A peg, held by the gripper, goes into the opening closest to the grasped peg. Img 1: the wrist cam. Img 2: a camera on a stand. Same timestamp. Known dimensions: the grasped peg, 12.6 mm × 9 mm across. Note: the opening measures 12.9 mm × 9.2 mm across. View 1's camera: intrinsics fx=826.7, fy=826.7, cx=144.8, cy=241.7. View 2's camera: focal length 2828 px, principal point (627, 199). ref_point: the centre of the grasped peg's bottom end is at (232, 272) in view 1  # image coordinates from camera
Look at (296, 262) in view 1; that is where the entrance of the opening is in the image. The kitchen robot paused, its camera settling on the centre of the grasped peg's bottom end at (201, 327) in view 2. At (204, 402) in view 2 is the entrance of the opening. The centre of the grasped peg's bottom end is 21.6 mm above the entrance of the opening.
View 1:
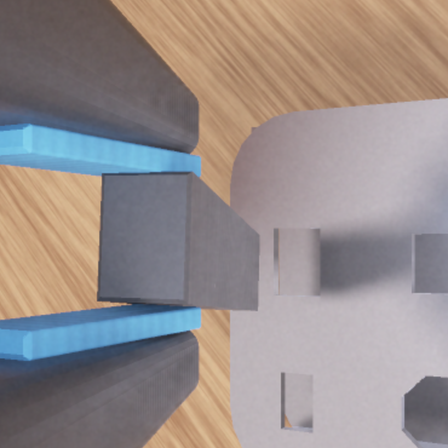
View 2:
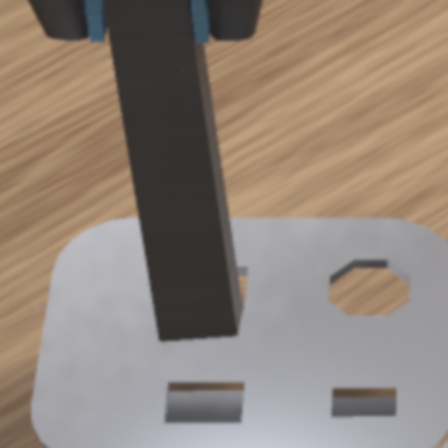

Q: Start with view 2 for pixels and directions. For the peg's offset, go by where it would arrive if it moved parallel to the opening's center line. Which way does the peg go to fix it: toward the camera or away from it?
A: Away from the camera, 3.3 mm.
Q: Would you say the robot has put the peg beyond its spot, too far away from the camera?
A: No
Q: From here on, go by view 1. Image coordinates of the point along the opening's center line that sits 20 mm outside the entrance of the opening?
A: (253, 264)
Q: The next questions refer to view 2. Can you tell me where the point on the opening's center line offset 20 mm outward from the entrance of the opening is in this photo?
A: (195, 319)
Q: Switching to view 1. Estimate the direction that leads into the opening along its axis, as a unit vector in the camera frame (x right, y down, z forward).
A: [0.52, 0.00, 0.85]
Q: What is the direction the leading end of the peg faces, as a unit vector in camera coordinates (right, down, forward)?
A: [0.24, 0.09, 0.97]
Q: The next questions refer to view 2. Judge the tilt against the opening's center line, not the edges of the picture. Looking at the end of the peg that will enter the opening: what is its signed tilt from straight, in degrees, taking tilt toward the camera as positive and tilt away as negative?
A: 18°
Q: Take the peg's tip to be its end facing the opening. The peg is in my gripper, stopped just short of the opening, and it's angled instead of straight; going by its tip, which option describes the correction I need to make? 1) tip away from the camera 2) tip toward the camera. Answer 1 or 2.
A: 1
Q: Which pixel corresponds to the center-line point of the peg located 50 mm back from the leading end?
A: (156, 40)
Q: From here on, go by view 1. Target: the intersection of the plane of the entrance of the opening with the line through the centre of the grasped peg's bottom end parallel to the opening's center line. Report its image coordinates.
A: (281, 269)
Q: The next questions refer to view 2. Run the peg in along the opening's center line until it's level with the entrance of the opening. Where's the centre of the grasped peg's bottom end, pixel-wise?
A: (211, 416)
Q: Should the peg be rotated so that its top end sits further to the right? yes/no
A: yes
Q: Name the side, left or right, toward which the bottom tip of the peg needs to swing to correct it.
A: left
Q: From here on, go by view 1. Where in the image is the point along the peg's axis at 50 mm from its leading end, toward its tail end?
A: (170, 247)
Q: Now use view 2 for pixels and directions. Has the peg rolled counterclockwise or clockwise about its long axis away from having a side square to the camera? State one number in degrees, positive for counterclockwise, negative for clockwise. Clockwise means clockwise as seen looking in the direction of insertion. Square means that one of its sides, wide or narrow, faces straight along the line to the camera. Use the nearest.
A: -10
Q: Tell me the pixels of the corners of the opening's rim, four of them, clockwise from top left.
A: (167, 382), (245, 382), (241, 423), (163, 423)
